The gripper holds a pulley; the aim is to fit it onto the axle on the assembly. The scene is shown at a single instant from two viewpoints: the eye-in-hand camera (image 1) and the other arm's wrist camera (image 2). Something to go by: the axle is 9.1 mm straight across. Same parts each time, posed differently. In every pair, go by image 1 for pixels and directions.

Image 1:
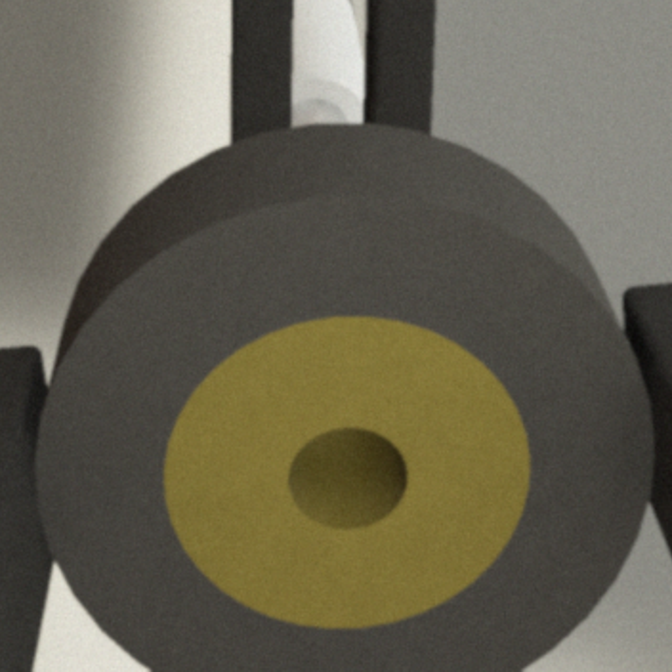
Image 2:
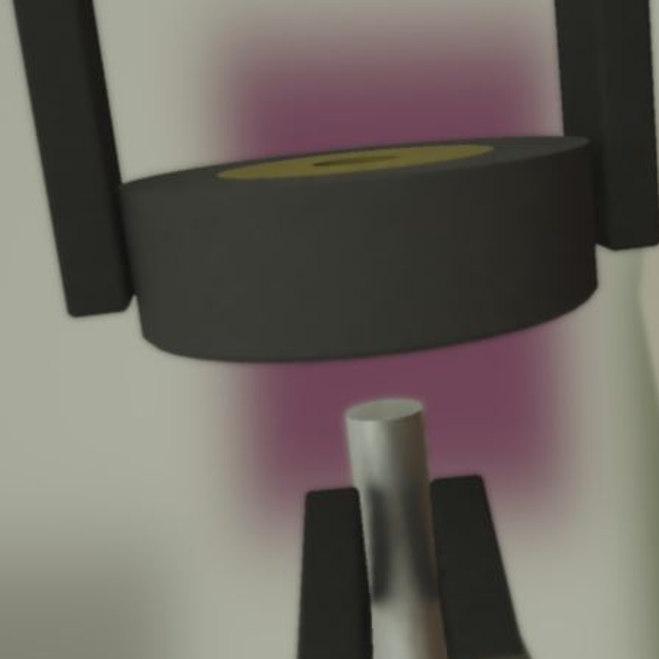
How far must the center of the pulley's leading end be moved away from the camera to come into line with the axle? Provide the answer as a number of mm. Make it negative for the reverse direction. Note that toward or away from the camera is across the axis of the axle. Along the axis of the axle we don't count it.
0.2
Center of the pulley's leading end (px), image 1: (338, 378)
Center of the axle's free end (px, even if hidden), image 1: (332, 318)
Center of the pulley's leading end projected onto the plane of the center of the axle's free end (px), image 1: (332, 316)

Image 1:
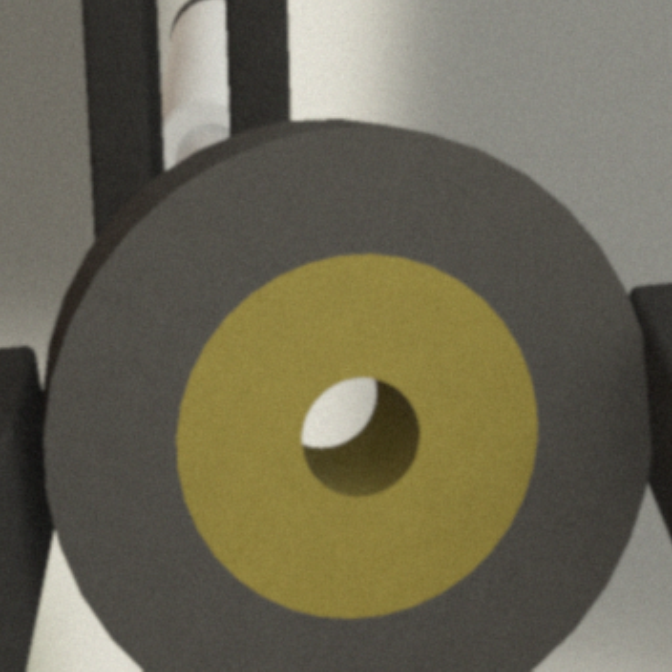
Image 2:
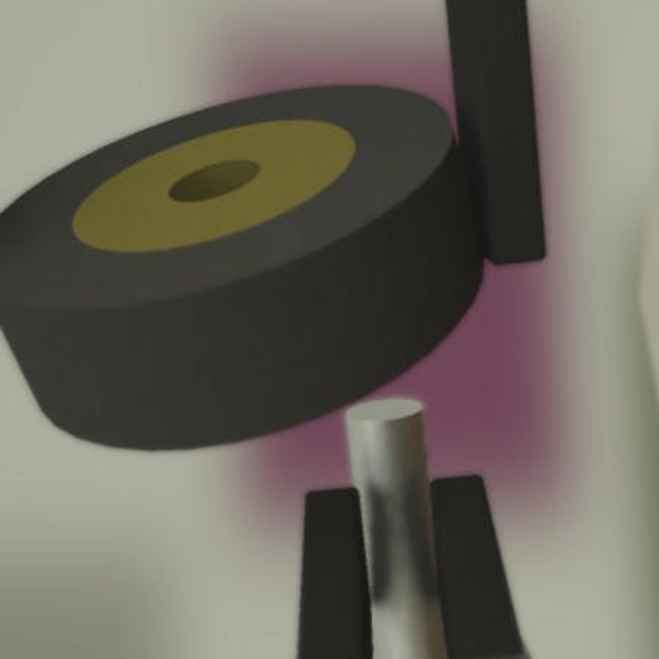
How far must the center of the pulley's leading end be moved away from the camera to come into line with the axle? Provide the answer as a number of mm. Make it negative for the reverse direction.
1.7
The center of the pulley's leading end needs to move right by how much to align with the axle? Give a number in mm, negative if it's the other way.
-12.1
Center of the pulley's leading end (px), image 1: (323, 394)
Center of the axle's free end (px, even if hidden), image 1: (196, 345)
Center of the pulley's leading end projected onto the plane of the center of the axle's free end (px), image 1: (319, 329)

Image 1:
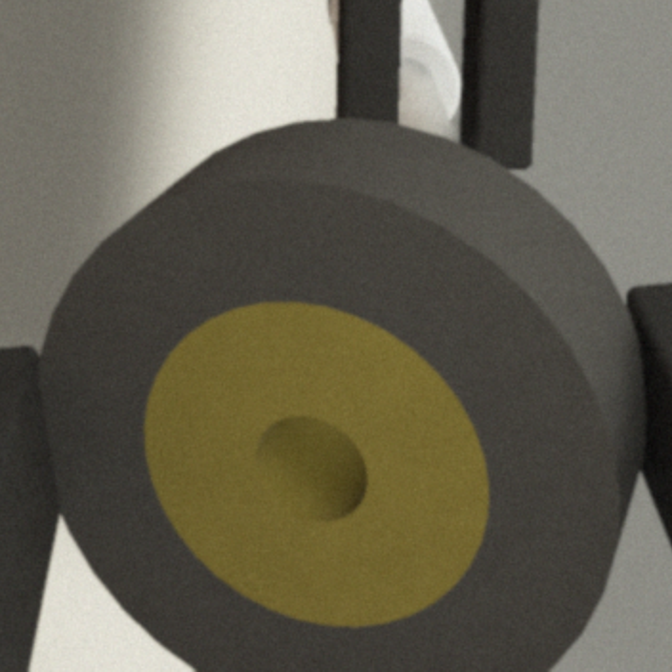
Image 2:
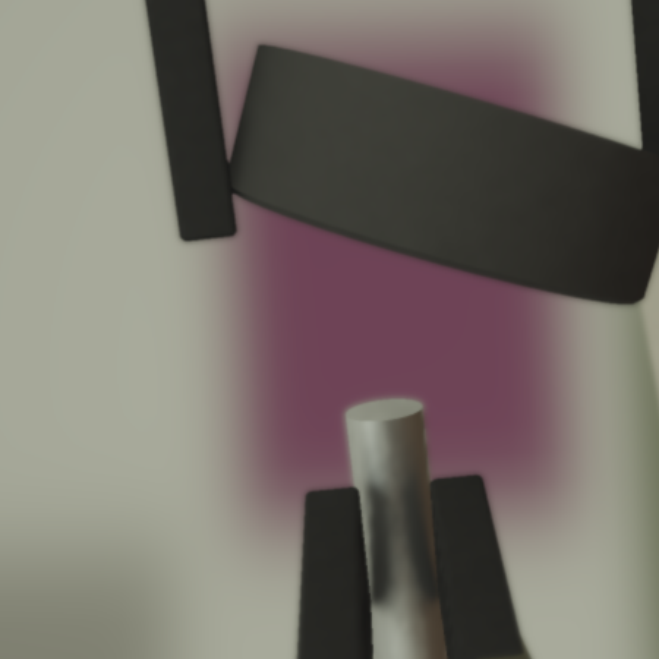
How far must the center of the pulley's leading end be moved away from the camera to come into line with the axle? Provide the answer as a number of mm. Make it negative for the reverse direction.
-5.9
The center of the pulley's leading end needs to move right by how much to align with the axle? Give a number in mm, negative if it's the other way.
9.8
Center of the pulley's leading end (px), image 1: (371, 379)
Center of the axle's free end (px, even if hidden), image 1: (443, 231)
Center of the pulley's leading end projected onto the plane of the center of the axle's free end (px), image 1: (360, 303)

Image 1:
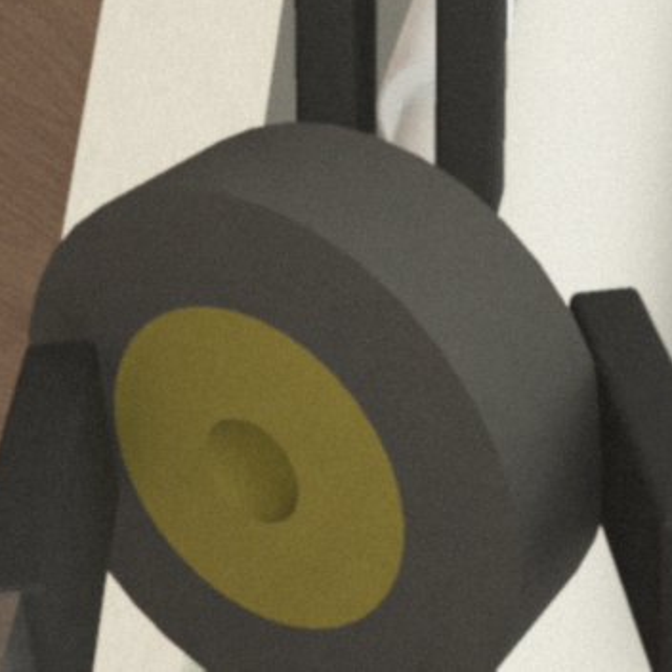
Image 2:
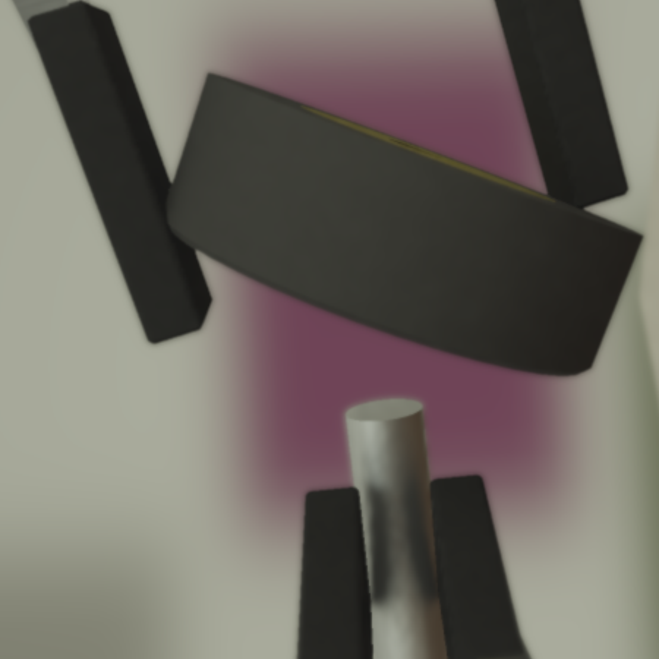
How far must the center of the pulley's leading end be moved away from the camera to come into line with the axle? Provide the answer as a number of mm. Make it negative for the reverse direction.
-1.5
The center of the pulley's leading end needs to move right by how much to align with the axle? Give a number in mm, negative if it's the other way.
0.7
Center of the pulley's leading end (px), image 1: (359, 381)
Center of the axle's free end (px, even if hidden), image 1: (388, 300)
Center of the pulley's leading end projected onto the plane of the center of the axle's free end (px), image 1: (378, 311)
